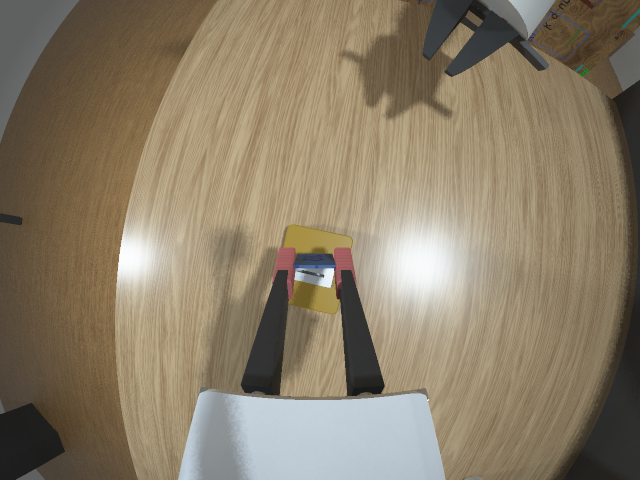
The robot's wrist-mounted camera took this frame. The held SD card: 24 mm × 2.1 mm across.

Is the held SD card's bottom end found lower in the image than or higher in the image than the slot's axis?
Higher

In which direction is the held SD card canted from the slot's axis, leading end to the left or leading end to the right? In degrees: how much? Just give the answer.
5 degrees left

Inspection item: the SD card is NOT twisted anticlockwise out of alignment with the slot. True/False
False

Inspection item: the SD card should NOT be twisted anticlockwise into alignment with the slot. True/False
True

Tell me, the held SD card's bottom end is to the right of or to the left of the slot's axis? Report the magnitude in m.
0.0071 m right

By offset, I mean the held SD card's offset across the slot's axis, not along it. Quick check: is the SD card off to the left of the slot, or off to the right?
It's off to the right.

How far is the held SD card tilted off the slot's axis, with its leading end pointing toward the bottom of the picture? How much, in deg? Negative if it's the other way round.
-12

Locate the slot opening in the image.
[309, 273]

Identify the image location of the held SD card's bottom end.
[314, 255]

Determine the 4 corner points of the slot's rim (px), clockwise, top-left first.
[295, 268], [324, 274], [323, 277], [294, 271]

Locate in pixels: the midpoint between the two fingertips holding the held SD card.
[314, 256]

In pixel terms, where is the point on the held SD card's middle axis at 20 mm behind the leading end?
[314, 261]

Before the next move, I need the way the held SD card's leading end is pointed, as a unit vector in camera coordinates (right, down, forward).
[-0.01, -0.12, 0.99]

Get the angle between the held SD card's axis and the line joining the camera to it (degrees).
12

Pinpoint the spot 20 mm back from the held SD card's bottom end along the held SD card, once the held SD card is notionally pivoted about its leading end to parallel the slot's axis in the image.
[311, 254]

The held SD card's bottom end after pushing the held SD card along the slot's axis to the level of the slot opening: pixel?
[318, 255]
